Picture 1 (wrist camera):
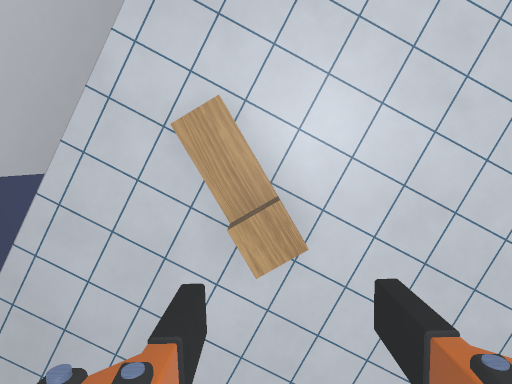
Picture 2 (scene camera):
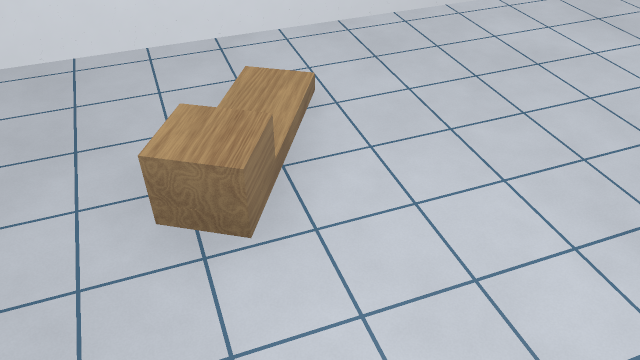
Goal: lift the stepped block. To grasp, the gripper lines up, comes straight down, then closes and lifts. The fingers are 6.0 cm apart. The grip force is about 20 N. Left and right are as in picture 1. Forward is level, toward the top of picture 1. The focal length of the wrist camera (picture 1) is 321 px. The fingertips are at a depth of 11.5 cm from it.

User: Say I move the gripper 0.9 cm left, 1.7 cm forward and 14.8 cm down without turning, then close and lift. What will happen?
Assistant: It slips out as the fingers close.

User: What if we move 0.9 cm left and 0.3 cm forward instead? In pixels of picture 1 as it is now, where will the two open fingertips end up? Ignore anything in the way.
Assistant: [181, 301] and [348, 297]

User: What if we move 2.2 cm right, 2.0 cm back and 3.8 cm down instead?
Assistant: [264, 311] and [389, 308]

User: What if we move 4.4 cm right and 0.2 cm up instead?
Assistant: [329, 312] and [501, 308]

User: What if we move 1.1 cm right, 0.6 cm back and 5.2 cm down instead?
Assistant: [244, 274] and [359, 271]

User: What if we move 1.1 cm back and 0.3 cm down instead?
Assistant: [208, 334] and [369, 330]

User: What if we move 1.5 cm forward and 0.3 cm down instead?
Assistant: [206, 266] and [372, 261]

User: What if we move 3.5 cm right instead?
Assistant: [302, 309] and [471, 305]
